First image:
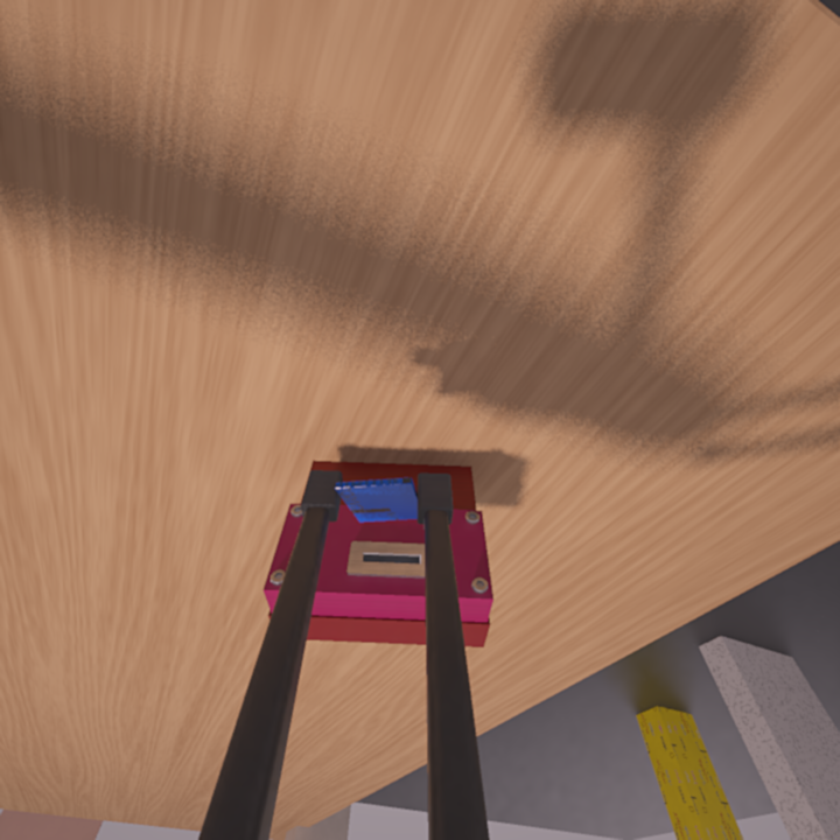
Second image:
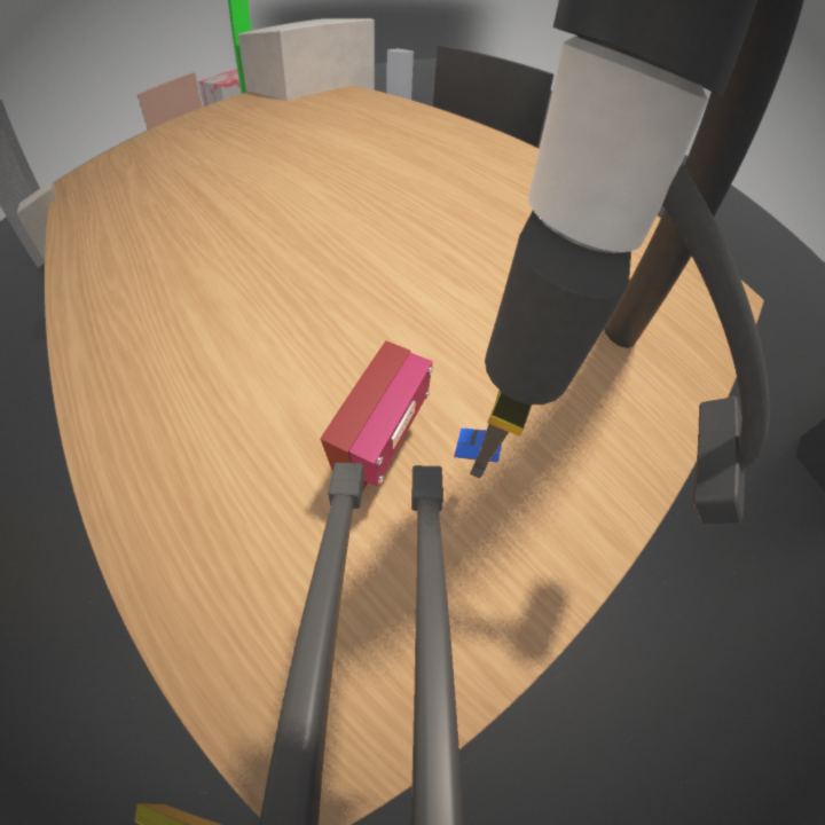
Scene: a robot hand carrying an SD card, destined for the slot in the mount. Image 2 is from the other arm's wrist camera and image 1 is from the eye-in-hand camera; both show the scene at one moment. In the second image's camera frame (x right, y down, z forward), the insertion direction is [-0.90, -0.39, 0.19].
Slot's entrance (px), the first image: (391, 558)
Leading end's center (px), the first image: (391, 517)
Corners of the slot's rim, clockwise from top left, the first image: (363, 553), (420, 555), (420, 563), (362, 561)
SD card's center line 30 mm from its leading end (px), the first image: (374, 485)
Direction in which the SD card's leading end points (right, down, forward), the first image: [0.15, 0.53, 0.83]
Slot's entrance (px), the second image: (404, 425)
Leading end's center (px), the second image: (457, 442)
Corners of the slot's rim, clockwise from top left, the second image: (411, 410), (411, 413), (396, 439), (396, 437)
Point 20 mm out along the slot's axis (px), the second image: (428, 435)
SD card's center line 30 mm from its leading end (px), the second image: (498, 446)
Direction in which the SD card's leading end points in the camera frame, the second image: [-0.92, -0.08, 0.38]
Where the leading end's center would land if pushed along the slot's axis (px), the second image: (404, 419)
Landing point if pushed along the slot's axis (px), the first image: (392, 580)
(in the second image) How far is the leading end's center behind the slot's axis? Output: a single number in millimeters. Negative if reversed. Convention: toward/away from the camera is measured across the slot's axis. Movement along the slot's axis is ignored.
-10
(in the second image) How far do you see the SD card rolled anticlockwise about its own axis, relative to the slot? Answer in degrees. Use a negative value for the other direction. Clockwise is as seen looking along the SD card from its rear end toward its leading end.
+1
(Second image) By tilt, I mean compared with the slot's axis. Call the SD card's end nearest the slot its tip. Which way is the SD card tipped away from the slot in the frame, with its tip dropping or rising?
dropping
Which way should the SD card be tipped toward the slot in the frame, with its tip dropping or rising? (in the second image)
rising
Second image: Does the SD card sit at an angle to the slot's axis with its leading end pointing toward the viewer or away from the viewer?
Away
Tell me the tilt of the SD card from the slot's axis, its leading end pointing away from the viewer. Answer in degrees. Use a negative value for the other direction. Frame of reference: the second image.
+13
